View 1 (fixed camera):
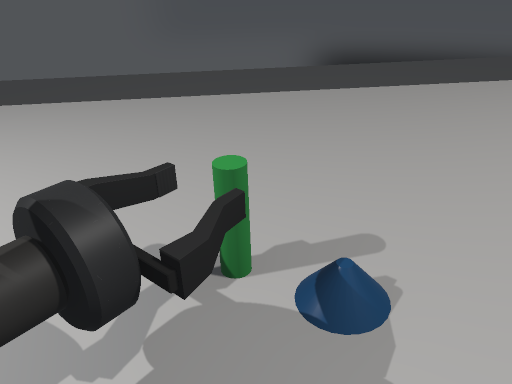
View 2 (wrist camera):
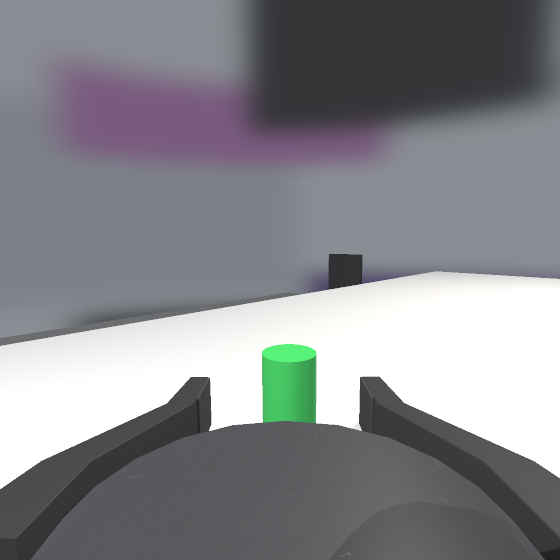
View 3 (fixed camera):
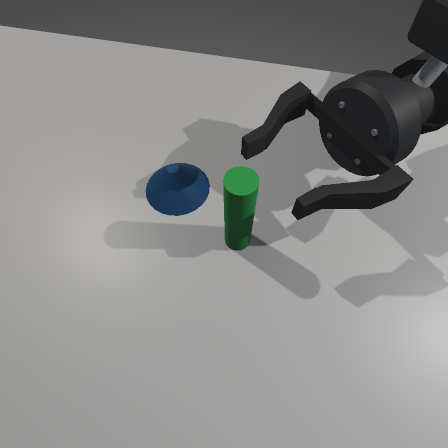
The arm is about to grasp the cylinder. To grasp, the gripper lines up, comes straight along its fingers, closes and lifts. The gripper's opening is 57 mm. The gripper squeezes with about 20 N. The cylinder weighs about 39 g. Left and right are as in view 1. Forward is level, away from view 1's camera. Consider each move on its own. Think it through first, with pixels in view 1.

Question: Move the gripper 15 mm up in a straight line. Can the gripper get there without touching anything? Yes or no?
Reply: Path of the gripper's tip: (204, 188) to (202, 167)
Height above the table: 81 mm to 97 mm
Nothing is in the way.
Answer: Yes

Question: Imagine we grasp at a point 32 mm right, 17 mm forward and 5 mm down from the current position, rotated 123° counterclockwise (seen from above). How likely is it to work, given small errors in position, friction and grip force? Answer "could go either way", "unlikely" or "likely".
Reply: Open fingertips: (246, 202) and (257, 164)
Their height above the table: 76 mm
Way in: clear.
Between the pads: nothing. They close 3 mm short of it.
Answer: unlikely

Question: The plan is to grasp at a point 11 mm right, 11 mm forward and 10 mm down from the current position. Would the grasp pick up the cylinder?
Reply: Open fingertips: (195, 182) and (254, 206)
Their height above the table: 71 mm
Way in: clear.
The fingers overlap it by 4 mm from their tips.
They meet a corner or a slope.
That's too steep for friction to hold.
Answer: No
